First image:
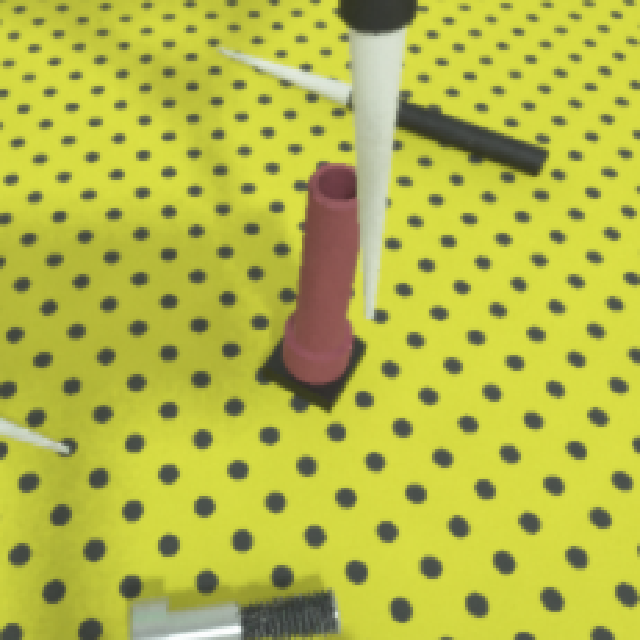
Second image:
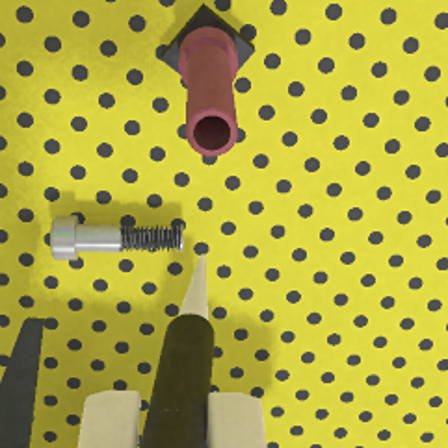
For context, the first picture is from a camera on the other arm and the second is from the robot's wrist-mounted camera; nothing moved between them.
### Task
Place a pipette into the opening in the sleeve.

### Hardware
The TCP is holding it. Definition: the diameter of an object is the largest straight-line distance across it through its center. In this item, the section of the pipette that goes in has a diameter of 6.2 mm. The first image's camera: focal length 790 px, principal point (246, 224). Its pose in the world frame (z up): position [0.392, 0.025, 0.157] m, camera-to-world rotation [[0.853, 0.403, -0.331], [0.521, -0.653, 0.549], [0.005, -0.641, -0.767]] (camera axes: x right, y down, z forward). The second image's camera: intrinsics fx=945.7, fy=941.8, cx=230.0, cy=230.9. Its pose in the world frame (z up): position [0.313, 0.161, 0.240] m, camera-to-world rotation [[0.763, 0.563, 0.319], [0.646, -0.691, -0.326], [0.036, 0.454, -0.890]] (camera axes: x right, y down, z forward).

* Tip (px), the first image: (369, 316)
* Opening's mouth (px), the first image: (339, 184)
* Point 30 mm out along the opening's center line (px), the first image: (360, 36)
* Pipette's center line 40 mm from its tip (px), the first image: (376, 62)
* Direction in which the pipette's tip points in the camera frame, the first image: [0.08, 0.77, 0.63]
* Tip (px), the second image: (202, 257)
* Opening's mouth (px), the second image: (212, 133)
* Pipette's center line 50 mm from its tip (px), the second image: (188, 346)
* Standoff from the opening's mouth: 0.2 cm
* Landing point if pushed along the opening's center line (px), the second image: (202, 252)
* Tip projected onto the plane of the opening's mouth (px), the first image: (367, 323)

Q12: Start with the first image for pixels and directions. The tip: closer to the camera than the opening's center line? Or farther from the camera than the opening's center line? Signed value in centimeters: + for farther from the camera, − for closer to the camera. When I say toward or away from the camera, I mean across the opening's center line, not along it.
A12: -2.6

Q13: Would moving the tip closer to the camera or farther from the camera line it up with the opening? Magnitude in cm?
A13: Farther, 2.6 cm

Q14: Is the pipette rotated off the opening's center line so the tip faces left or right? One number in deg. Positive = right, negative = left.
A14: 7

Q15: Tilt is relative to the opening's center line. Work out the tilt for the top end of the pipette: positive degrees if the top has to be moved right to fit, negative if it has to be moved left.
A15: +7°

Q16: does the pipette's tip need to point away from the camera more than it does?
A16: yes

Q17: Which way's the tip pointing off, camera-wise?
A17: Toward the camera.
